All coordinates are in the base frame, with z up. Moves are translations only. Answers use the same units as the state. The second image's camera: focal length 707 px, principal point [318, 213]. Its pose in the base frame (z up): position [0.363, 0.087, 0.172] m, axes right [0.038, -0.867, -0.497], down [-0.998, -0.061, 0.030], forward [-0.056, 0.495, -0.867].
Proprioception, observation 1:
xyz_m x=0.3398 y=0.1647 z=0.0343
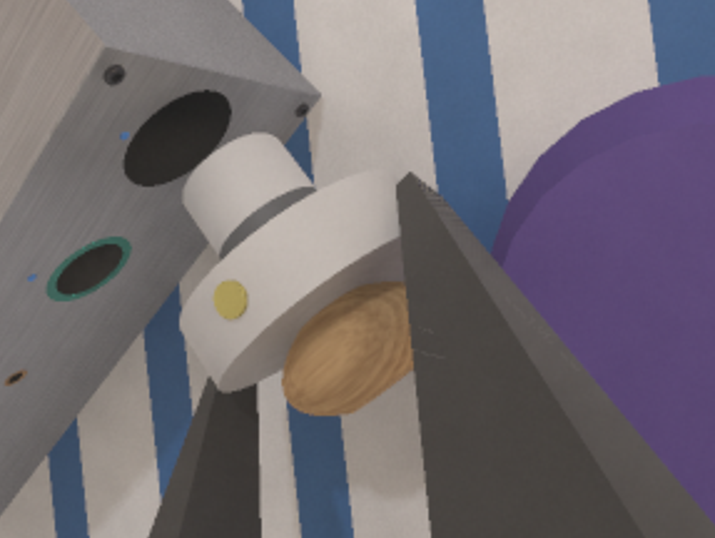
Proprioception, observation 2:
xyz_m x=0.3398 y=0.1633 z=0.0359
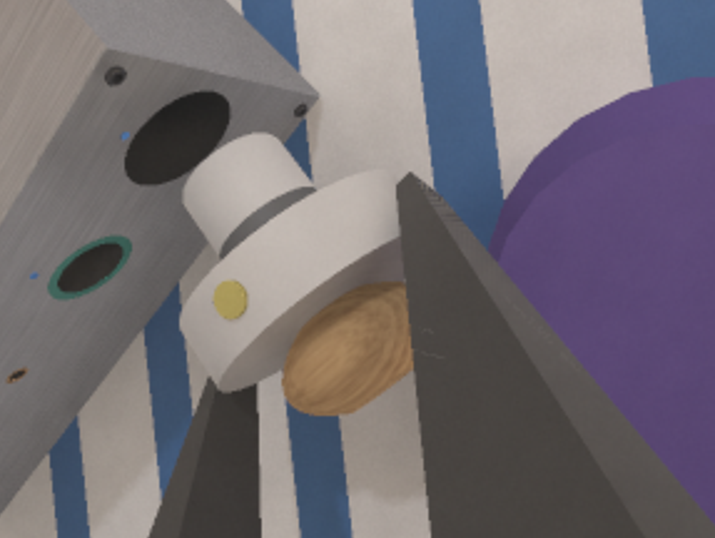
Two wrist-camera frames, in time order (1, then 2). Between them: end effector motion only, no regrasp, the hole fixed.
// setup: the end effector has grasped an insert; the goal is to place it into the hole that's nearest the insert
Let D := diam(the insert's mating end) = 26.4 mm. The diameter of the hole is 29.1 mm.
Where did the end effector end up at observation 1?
x=0.3398 y=0.1647 z=0.0343
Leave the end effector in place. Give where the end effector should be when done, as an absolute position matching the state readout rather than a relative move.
x=0.3398 y=0.1633 z=0.0359
